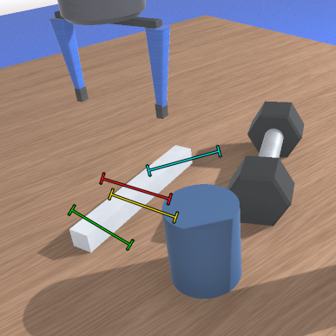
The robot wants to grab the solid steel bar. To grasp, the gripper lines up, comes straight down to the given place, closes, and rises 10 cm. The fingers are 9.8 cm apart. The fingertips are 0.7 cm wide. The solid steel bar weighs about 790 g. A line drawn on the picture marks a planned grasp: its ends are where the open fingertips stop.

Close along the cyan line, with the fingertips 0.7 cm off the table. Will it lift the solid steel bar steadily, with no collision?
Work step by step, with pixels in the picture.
Open fingertips: (148, 170) and (218, 151)
Way in: clear.
The fingers overlap it by 1.5 cm from their tips.
They meet a corner or a slope.
That's too steep for friction to hold.
Answer: No.
